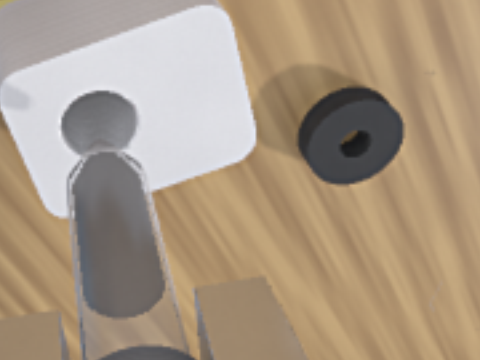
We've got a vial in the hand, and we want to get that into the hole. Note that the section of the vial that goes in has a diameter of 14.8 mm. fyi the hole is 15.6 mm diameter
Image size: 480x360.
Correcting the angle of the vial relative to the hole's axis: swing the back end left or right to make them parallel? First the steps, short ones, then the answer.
Tip at (100, 147)
50 mm back along its center line: (132, 335)
If it were straight, that would be at (152, 332)
The difference has a component of 20.2 px left
At about 7.1 px/mm, that's 20.2 / 7.1 = 2.8 mm
Its back end leans asin(2.8 / 50) = 3° that way, so its tip points right
So: Right
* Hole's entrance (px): (99, 126)
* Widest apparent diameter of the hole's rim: 78 px
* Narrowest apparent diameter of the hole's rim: 66 px
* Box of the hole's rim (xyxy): [60, 91, 137, 159]
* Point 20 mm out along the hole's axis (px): (115, 182)
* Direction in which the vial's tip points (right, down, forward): [-0.07, -0.58, 0.81]
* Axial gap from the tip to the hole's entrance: 7.0 mm
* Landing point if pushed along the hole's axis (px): (95, 128)
